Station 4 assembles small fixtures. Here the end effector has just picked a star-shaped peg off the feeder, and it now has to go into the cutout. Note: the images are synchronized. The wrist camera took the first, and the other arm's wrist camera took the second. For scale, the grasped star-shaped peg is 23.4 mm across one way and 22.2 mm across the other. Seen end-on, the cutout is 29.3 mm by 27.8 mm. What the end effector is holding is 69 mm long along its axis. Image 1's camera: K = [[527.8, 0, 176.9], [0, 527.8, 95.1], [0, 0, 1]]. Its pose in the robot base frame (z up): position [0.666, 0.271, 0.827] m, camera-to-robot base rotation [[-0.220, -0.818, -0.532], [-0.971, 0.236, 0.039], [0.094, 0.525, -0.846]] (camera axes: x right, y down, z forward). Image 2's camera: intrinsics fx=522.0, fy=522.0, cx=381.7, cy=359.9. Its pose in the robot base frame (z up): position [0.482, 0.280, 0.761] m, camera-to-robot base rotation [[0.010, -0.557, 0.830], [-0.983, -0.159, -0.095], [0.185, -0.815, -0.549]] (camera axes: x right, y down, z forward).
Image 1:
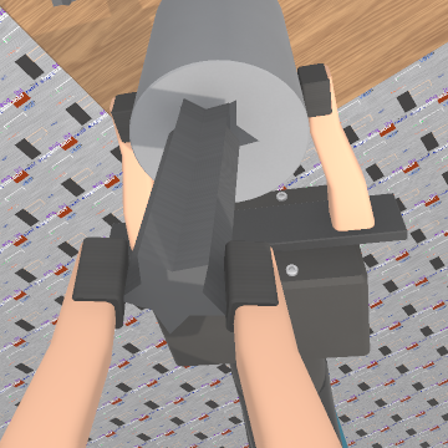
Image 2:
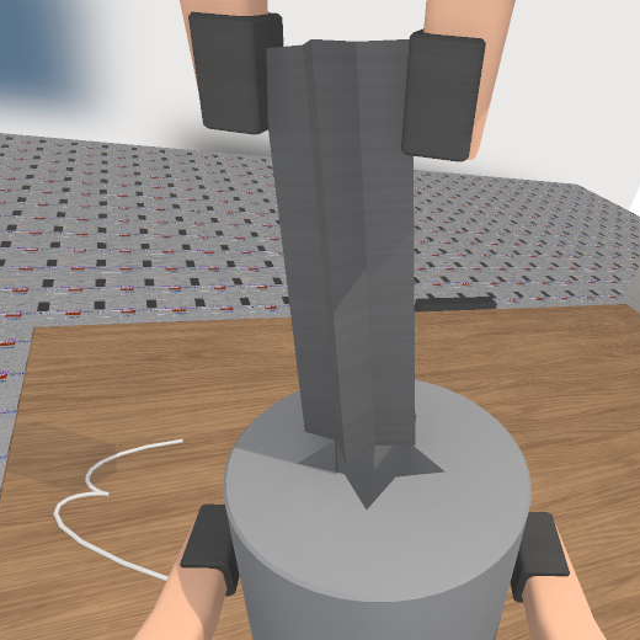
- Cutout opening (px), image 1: [213, 134]
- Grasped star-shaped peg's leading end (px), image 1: [204, 127]
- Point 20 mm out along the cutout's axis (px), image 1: [212, 174]
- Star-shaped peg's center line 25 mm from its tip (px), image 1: [195, 172]
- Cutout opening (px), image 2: [372, 451]
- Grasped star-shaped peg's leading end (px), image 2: [363, 427]
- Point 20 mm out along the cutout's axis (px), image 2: [373, 369]
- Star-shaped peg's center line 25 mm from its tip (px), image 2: [357, 316]
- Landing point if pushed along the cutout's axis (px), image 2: [363, 435]
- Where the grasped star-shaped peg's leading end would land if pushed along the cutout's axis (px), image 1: [204, 123]
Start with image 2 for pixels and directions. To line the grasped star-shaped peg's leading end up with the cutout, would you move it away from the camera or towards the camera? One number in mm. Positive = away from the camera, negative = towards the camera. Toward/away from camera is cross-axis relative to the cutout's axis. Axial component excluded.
-5
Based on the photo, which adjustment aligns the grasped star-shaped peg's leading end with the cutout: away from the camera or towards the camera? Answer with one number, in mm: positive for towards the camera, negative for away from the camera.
5
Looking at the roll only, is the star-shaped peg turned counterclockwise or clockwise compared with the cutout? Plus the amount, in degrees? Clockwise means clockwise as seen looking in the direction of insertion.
11° clockwise
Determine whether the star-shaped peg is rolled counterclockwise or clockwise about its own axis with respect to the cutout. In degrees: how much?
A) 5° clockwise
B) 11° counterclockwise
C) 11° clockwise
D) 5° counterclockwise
C
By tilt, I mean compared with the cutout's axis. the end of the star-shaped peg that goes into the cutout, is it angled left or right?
right
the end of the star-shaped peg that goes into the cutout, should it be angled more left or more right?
left
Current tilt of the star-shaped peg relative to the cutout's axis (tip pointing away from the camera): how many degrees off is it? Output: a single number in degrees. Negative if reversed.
-6
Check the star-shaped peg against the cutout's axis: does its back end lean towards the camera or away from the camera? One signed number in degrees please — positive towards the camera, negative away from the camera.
-6
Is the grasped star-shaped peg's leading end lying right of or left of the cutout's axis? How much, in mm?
2 mm left
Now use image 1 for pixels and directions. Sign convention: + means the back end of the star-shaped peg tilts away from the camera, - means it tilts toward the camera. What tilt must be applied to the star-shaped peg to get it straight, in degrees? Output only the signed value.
+6
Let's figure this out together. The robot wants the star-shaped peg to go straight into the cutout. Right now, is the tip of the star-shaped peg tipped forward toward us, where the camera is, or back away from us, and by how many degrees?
Back away from us, 6 degrees.
